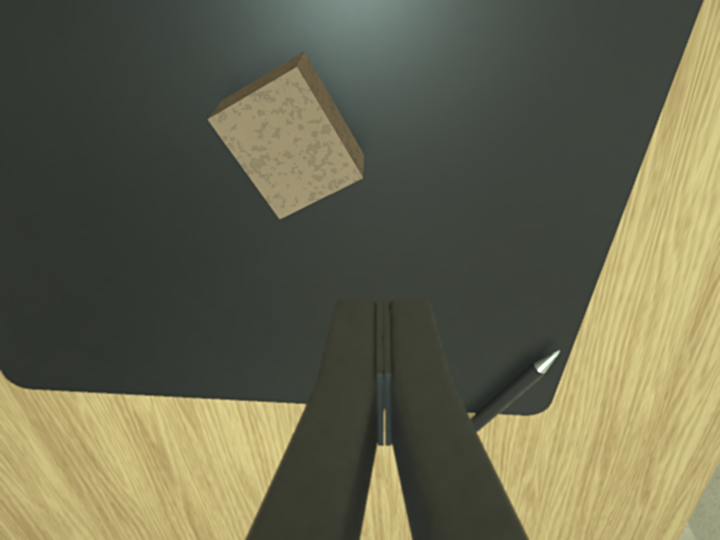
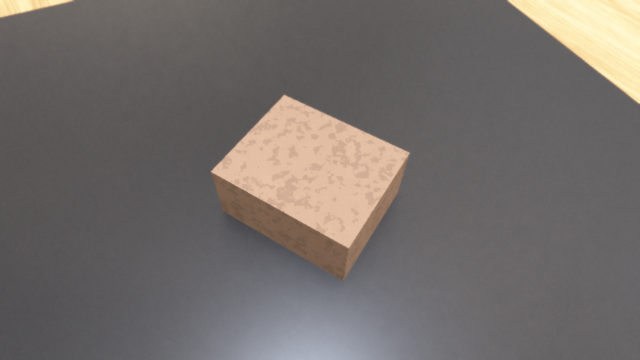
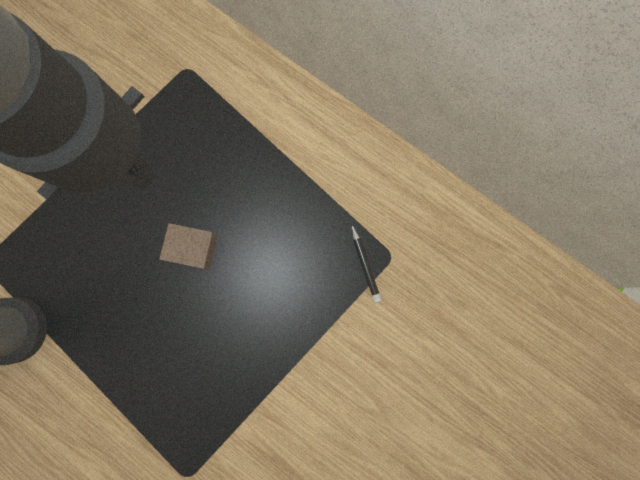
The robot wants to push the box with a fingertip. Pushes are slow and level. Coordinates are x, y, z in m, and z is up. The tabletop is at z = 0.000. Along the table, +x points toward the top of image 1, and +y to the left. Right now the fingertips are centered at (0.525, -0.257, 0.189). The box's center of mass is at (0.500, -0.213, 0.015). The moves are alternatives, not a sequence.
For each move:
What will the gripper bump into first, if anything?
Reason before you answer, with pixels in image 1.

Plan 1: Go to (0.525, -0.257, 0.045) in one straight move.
Path of the gripper's tip: (383, 335) to (380, 111)
Height above the table: 0.189 m to 0.045 m
Nothing is in the way.
Answer: Nothing

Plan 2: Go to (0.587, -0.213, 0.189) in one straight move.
Path of the gripper's tip: (383, 335) to (98, 17)
Height above the table: 0.189 m to 0.189 m
Nothing is in the way.
Answer: Nothing

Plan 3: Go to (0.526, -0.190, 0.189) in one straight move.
Path of the gripper's tip: (383, 335) to (67, 325)
Height above the table: 0.189 m to 0.189 m
Nothing is in the way.
Answer: Nothing
